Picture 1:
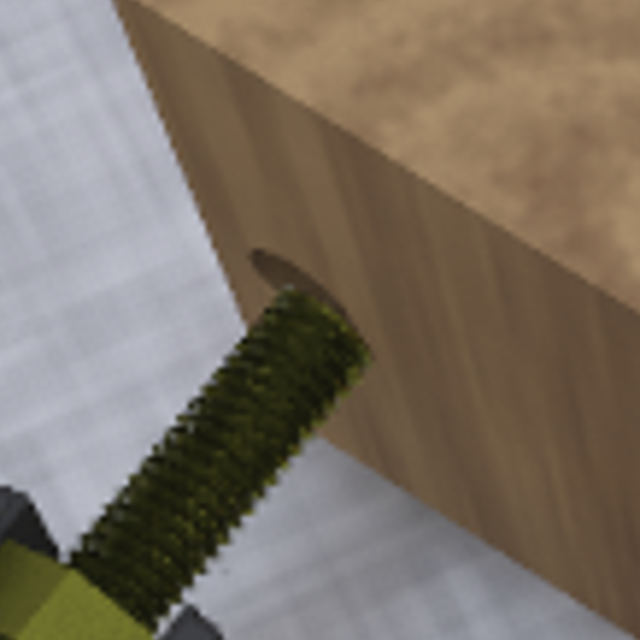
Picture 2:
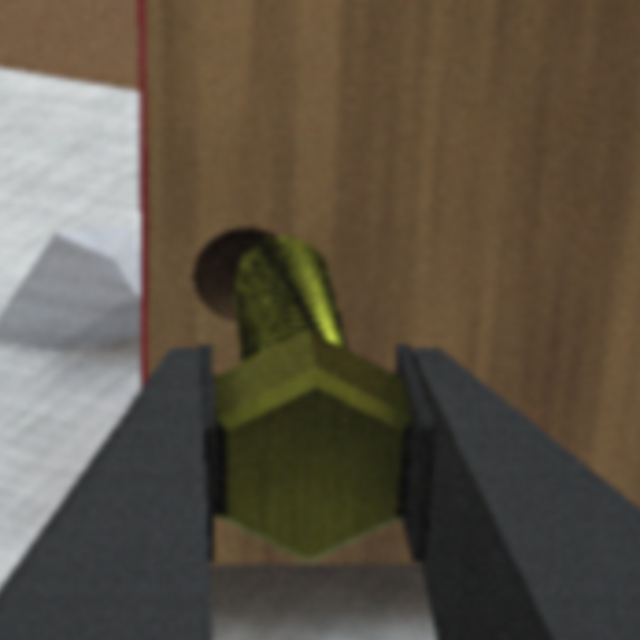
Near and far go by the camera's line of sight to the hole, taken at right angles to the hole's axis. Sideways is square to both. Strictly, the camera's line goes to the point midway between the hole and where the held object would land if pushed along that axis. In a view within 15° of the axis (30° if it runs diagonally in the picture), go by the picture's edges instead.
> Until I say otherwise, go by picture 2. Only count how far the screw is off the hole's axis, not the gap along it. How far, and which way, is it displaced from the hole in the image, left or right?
4.3 mm right
